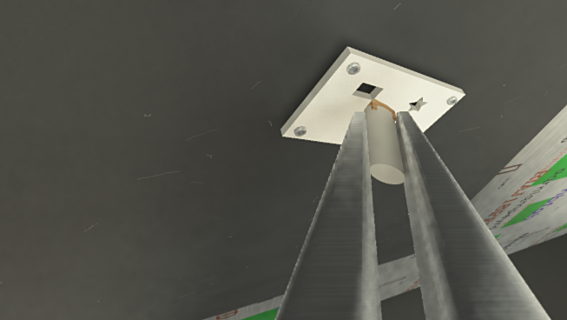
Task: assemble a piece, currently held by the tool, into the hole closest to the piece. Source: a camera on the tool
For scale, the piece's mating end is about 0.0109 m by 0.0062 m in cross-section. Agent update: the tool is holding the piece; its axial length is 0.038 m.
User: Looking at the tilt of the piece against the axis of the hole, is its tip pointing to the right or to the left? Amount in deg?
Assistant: right, 11°
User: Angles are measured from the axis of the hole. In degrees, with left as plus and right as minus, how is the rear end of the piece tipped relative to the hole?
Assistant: +11°
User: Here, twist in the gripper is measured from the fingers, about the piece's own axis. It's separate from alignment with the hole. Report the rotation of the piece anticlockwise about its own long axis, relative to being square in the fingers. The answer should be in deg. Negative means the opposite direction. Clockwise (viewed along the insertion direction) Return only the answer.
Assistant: -32
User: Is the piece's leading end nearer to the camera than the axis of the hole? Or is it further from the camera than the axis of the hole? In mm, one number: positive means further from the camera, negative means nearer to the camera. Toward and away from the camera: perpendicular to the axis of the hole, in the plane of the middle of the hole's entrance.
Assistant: 1
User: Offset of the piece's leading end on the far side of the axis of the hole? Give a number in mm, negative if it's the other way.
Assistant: 1
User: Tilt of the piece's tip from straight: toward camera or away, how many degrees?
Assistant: Away, 22°
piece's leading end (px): (378, 105)
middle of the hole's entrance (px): (367, 91)
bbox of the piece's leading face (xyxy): [369, 98, 387, 111]
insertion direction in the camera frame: [-0.34, -0.73, 0.59]
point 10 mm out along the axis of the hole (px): (376, 109)
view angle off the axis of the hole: 54°
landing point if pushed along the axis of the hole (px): (371, 90)
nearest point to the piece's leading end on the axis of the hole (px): (375, 105)
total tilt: 25°
